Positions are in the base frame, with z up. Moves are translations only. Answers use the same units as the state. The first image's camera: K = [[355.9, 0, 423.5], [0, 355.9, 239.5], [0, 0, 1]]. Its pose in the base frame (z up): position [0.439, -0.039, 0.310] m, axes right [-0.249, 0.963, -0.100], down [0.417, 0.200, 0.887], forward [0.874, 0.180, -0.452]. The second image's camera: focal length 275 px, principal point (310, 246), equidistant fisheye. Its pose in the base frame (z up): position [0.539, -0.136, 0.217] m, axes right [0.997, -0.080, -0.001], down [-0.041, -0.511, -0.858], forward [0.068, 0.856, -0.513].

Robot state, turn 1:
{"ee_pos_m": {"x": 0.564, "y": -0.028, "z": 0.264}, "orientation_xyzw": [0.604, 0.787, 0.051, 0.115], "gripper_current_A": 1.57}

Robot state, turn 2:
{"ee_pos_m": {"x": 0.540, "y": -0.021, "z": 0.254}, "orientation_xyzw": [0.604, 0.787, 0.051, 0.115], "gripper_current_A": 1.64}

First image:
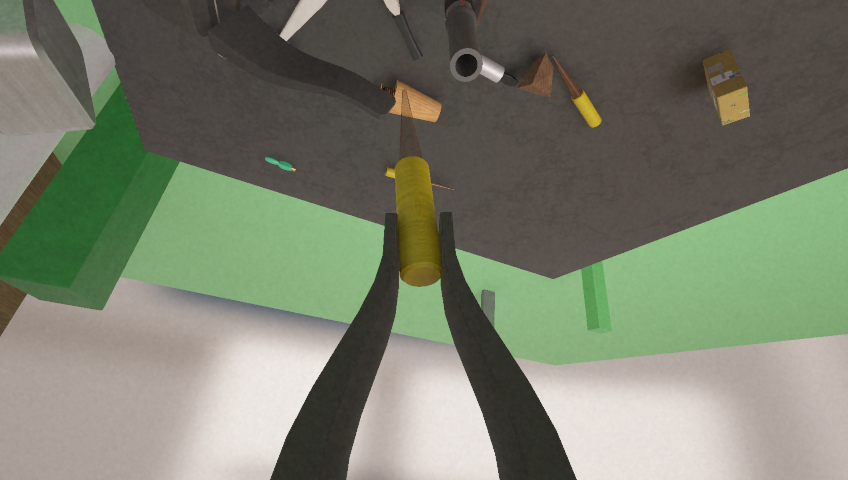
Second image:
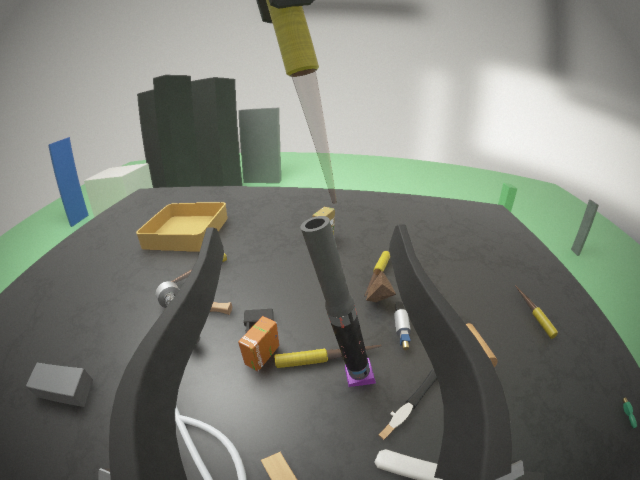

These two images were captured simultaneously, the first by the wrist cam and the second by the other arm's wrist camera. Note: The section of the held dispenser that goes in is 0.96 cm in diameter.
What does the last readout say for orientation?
[0.604, 0.787, 0.051, 0.115]
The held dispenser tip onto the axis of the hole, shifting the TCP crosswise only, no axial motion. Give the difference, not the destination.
{"x": -0.011, "y": 0.028, "z": -0.003}
